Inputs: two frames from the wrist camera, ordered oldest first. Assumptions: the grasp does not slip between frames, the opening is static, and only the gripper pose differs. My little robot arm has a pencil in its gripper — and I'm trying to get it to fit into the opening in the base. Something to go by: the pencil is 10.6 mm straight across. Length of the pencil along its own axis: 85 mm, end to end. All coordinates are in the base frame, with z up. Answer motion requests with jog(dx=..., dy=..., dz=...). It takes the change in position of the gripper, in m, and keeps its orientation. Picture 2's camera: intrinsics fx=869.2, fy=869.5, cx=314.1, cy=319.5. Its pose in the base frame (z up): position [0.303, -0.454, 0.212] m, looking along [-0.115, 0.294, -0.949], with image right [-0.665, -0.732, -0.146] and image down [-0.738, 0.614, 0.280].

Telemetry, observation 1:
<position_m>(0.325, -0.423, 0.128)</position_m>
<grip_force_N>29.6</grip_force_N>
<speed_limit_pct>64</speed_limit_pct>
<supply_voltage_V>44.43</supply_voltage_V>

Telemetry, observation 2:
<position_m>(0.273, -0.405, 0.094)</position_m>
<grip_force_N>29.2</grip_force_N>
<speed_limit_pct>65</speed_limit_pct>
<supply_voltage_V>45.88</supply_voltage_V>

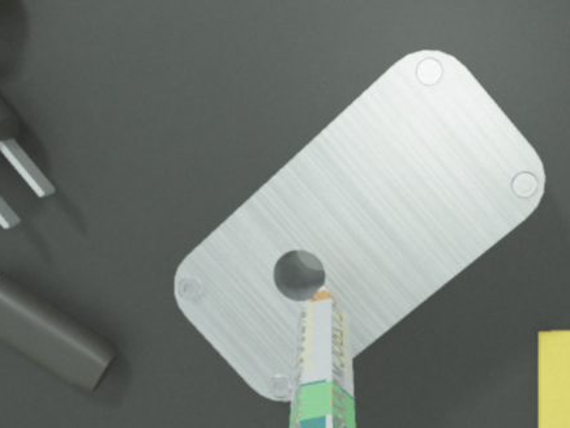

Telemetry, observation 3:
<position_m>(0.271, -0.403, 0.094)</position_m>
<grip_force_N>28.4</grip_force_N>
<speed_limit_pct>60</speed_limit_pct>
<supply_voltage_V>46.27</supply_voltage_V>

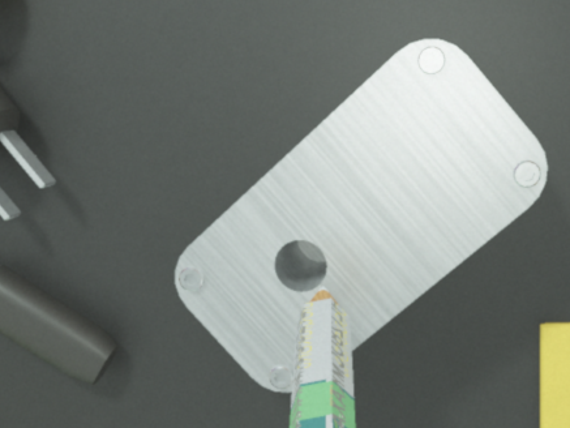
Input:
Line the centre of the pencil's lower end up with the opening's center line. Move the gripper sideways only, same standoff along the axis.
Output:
jog(dx=0.006, dy=0.001, dz=0.000)
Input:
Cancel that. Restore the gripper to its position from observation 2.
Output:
jog(dx=0.002, dy=-0.002, dz=0.000)
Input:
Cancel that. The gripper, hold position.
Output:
jog(dx=0.000, dy=0.000, dz=0.000)
